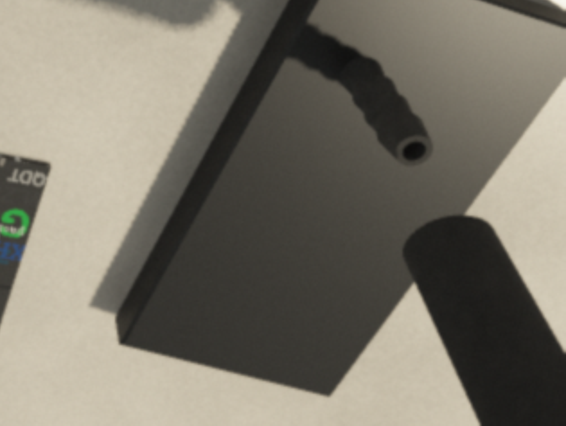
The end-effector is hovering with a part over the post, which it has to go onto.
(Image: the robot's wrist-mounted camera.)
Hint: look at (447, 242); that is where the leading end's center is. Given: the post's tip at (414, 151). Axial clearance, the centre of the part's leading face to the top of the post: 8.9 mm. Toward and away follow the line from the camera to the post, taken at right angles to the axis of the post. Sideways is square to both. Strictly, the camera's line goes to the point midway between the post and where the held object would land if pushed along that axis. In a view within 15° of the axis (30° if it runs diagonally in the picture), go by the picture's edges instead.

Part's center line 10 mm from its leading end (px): (494, 334)
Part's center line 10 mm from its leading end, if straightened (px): (499, 322)
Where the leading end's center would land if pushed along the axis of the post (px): (409, 184)

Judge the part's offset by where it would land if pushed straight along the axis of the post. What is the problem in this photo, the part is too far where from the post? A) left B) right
A

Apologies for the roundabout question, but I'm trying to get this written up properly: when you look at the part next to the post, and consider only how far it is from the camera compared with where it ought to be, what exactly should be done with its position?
Move it closer to the camera

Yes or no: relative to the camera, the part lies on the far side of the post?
Yes

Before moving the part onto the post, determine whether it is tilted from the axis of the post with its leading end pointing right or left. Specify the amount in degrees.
5° right

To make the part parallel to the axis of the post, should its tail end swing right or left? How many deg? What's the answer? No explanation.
5° right

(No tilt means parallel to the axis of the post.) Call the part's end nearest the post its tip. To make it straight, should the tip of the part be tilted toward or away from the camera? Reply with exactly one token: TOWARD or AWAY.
AWAY

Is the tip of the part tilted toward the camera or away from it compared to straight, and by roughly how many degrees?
Toward the camera, 8°
